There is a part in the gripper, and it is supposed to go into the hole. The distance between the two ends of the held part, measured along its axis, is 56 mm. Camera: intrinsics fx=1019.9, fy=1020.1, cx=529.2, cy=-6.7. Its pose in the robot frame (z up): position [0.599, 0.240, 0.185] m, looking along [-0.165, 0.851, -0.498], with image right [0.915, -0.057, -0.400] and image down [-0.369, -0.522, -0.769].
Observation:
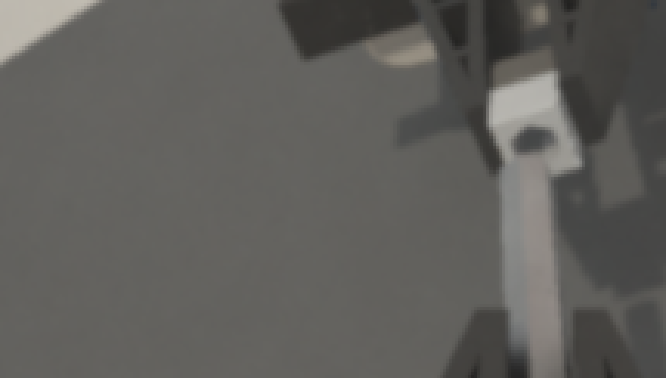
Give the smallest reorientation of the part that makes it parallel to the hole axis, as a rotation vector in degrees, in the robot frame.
[-9, 0, 1]
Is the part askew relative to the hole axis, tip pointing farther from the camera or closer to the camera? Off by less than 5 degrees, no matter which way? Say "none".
Closer
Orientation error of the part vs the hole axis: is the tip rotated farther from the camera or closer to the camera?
Closer
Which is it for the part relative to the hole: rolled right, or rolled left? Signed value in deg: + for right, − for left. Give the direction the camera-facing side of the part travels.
3
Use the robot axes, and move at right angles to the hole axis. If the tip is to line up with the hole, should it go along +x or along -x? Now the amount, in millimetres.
+x, 1.2 mm
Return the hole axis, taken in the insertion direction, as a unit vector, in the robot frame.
[0.00, 0.99, -0.16]
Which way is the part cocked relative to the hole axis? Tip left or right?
Left
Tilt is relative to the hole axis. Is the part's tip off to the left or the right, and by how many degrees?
The left, 3°
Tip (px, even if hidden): (526, 171)
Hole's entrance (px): (535, 146)
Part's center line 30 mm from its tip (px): (535, 316)
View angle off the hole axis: 32 degrees
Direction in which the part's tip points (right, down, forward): [-0.05, -0.52, 0.85]
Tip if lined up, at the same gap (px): (535, 173)
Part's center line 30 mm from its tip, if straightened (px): (524, 293)
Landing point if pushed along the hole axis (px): (526, 144)
